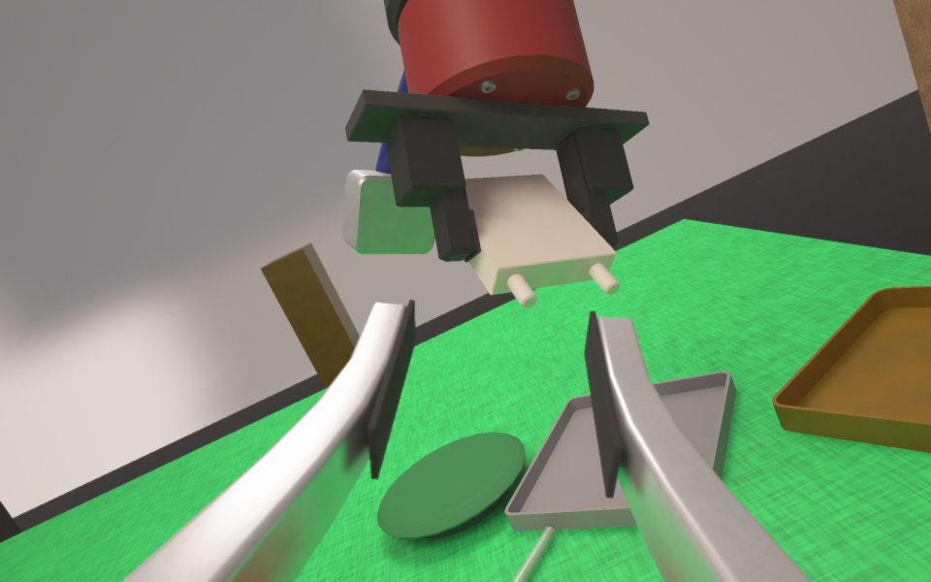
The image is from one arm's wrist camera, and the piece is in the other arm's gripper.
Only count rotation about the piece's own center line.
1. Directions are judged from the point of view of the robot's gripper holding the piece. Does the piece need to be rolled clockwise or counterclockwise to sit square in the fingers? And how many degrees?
counterclockwise, 4.1°
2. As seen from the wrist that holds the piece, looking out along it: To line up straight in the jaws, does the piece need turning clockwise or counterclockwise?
counterclockwise
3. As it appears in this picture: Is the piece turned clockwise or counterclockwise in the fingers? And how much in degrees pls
counterclockwise, 4.1°
